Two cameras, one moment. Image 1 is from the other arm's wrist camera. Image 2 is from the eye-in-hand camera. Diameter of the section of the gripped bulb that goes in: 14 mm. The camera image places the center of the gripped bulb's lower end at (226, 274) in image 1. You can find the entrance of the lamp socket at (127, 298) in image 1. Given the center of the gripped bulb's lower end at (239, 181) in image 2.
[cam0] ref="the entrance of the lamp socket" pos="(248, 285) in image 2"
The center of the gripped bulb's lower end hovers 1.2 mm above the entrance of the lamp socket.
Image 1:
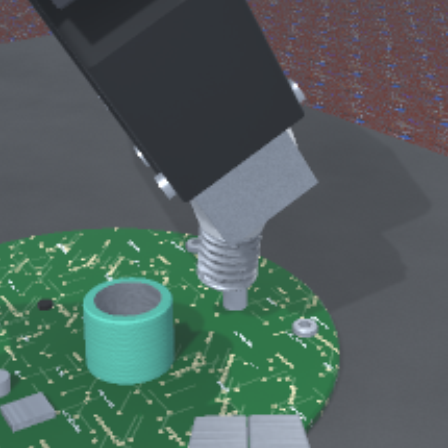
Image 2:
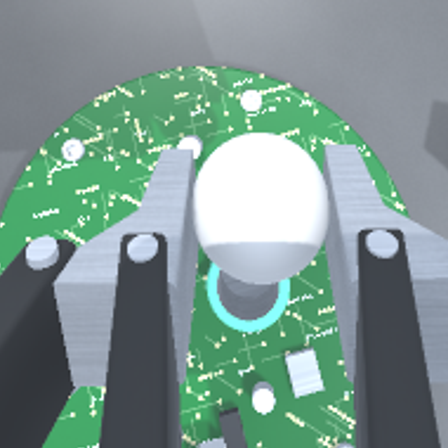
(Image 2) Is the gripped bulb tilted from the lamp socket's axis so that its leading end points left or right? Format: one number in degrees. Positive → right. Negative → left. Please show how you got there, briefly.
Leading end at (239, 181)
30 mm back along its center line: (260, 204)
If it were straight, that would be at (234, 209)
The difference has a component of 25.6 px right
At about 5.32 px/mm, that's 25.6 / 5.32 = 4.8 mm
Its rear end leans asin(4.8 / 30) = 9° that way, so its leading end points left
Answer: -9

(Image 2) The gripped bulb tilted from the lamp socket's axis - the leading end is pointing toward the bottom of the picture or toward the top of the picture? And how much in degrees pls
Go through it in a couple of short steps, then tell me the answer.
Leading end at (239, 181)
30 mm back along its center line: (260, 204)
If it were straight, that would be at (234, 209)
The difference has a component of 4.5 px toward the top of the picture
At about 5.71 px/mm, that's 4.5 / 5.71 = 0.8 mm
Its rear end leans asin(0.8 / 30) = 2° that way, so its leading end points toward the bottom of the picture
Answer: down, 2 degrees

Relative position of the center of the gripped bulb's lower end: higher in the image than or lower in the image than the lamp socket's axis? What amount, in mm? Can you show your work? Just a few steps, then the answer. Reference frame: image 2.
Leading end at (239, 181), lamp socket at (248, 285)
Gap along the axis ≈ 1.2 mm
Pushed straight in, it lands at (239, 180)
Its miss has a component of 105.3 px toward the top of the picture
Scale that way ≈ 4.57 px/mm
Offset = 105.3 / 4.57 = 23.0 mm
Answer: higher, 23.0 mm

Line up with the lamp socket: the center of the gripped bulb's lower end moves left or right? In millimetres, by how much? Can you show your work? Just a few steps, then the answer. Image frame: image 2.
Leading end at (239, 181), lamp socket at (248, 285)
Gap along the axis ≈ 1.2 mm
Pushed straight in, it lands at (239, 180)
Its miss has a component of 8.3 px left
Scale that way ≈ 4.22 px/mm
Offset = 8.3 / 4.22 = 2.0 mm
Answer: right, 2.0 mm
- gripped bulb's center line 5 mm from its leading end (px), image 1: (228, 255)
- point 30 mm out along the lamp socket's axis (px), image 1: (122, 169)
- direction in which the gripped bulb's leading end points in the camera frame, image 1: [-0.06, 0.89, 0.45]
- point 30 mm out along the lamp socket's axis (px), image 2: (245, 344)
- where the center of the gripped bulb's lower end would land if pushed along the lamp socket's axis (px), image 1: (226, 278)

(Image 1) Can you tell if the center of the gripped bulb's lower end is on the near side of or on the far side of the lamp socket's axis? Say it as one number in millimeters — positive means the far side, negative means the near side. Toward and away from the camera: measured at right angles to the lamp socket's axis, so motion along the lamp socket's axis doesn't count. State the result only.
7.4
